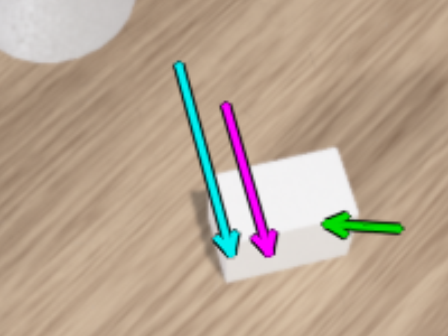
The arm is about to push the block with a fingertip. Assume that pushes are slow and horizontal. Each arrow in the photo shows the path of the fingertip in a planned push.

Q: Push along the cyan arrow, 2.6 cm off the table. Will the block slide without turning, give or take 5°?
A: No.

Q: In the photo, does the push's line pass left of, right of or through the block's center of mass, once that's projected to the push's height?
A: Left of it

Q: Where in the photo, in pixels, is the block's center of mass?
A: [279, 216]

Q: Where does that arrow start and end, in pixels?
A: From [178, 65] to [230, 253]
